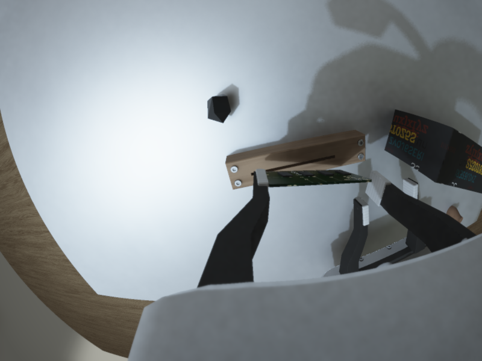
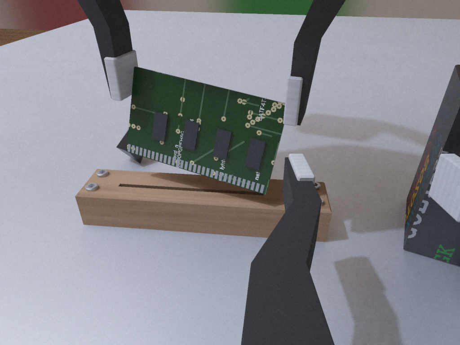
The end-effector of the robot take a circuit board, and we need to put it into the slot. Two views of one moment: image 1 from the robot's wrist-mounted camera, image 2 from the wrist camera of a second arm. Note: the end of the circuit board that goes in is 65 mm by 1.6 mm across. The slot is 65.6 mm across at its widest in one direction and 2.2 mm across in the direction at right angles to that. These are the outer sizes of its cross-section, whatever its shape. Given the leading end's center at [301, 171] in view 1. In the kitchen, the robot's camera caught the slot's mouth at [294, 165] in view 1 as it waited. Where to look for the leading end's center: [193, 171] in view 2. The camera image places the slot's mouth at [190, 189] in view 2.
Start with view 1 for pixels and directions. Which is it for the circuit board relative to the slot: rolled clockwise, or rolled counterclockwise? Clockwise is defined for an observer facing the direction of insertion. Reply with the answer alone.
clockwise

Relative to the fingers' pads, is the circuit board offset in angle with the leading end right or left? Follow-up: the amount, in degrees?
left, 7°

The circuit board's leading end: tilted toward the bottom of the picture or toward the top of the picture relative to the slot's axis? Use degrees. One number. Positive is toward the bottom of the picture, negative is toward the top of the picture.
14

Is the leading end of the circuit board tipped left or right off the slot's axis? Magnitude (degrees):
left, 7°

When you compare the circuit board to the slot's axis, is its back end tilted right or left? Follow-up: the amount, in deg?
right, 7°

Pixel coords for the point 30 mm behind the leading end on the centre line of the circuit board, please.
[321, 180]

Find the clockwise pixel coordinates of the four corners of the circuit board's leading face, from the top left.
[257, 171], [338, 169], [338, 171], [257, 174]

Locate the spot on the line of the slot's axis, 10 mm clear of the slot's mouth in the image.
[297, 170]

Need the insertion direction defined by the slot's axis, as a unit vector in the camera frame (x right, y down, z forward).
[0.00, -0.43, 0.90]

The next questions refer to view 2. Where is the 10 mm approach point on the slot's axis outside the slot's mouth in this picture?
[189, 170]

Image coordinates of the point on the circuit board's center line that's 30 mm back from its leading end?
[205, 103]

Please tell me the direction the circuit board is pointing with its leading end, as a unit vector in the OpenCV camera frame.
[-0.19, 0.91, 0.36]

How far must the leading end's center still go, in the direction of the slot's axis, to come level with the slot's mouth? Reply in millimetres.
10 mm

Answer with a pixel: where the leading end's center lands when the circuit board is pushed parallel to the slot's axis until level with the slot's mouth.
[194, 191]

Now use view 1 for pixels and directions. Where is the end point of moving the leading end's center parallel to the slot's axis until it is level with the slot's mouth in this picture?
[297, 166]
